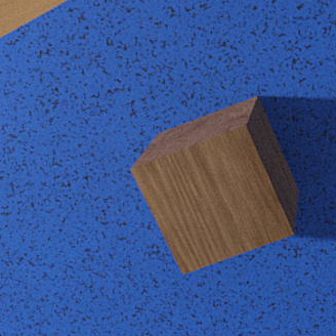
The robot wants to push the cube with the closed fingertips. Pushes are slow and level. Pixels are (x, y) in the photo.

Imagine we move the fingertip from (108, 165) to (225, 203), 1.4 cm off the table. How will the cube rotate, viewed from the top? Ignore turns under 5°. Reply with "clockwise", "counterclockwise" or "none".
counterclockwise

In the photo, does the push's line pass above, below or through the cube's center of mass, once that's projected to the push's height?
Below it

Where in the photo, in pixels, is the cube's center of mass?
(222, 181)
